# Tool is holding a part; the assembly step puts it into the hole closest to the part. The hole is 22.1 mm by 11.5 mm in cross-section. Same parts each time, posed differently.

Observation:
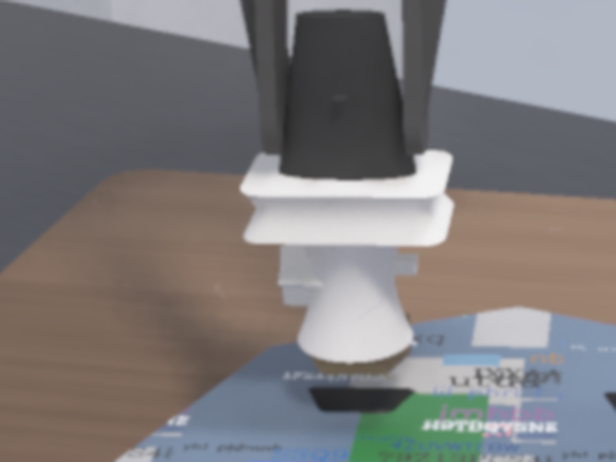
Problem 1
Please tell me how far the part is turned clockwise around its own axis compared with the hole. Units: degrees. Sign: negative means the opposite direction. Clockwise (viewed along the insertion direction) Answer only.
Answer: 0
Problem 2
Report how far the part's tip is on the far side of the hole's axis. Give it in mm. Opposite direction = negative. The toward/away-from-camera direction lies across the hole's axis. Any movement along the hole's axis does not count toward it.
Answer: 0.0
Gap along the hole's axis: 8.3 mm

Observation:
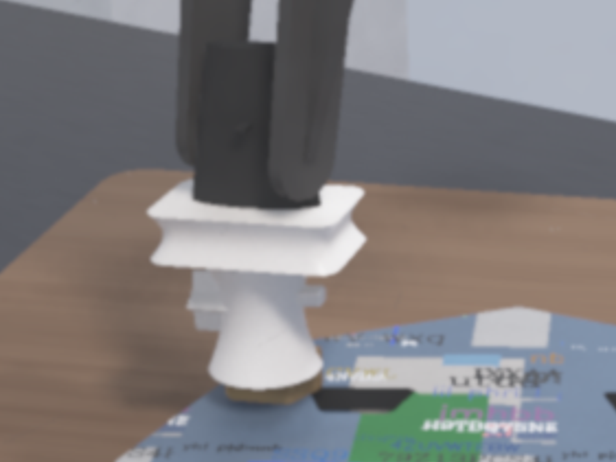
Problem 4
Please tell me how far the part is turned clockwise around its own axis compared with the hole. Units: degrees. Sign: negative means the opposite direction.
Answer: 9
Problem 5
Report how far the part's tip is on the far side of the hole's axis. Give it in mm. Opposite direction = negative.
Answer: 5.0
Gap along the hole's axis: 0.5 mm

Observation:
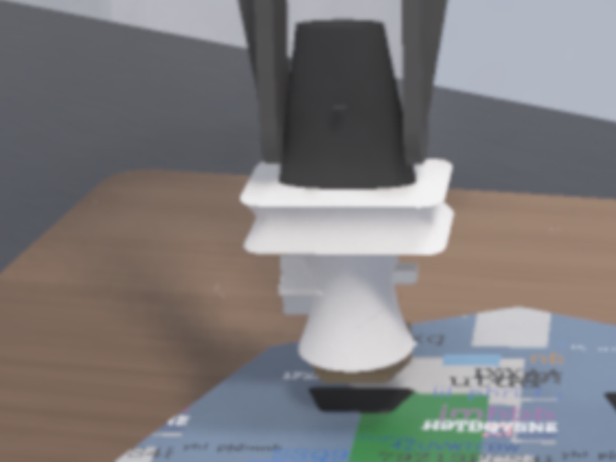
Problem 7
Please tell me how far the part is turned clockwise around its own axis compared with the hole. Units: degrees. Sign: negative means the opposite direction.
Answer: 0
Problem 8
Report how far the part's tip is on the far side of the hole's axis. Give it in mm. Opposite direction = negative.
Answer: 0.0
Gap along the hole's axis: 6.4 mm

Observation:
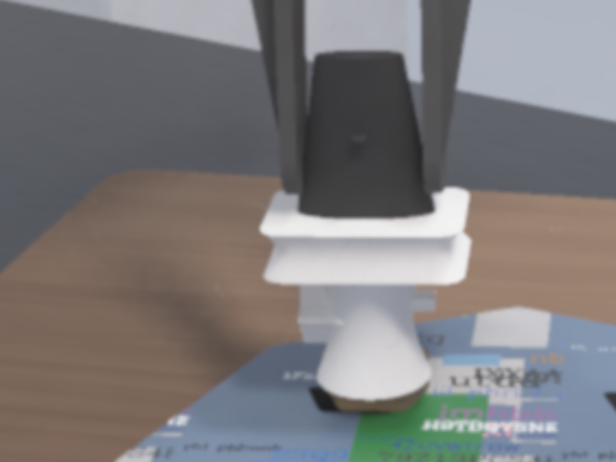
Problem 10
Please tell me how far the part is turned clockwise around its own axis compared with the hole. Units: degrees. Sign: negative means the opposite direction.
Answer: -1
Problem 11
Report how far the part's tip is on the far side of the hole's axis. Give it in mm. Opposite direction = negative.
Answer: -0.4
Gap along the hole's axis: 0.2 mm
